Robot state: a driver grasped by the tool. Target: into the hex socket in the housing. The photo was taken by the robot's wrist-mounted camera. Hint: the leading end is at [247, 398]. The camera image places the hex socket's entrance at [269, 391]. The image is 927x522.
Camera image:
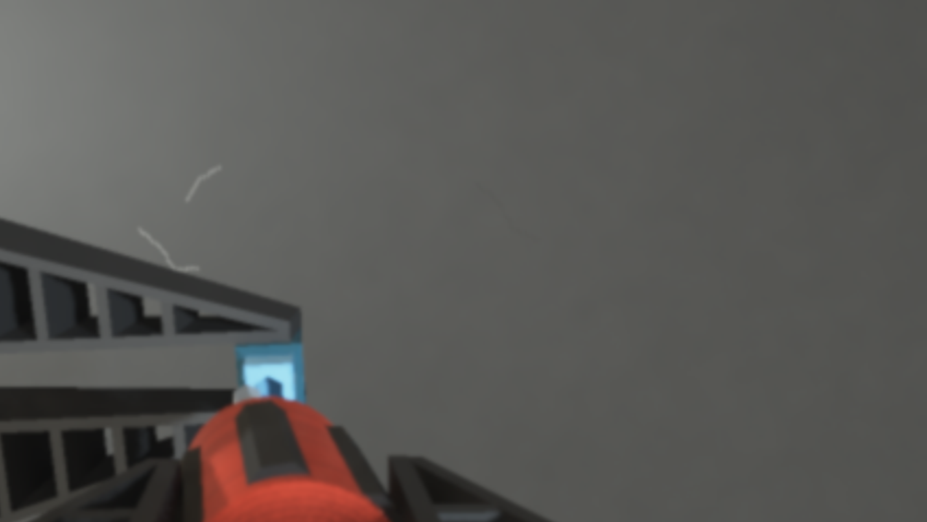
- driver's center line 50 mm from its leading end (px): [271, 489]
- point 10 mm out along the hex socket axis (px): [267, 408]
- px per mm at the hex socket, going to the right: 6.6
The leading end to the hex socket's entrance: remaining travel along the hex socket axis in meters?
Can't tell exactly from nearly end-on: probably 0.0000 to 0.0050 m. A side view would help.
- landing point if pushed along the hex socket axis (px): [248, 393]
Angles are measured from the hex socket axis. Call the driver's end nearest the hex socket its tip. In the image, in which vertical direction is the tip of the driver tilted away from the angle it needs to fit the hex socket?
Down
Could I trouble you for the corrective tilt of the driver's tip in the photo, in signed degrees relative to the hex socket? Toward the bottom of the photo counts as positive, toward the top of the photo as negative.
-3°
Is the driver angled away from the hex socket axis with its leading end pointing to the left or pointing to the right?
left
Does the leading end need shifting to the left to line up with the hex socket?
no
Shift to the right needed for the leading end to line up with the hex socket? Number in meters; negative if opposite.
0.0032
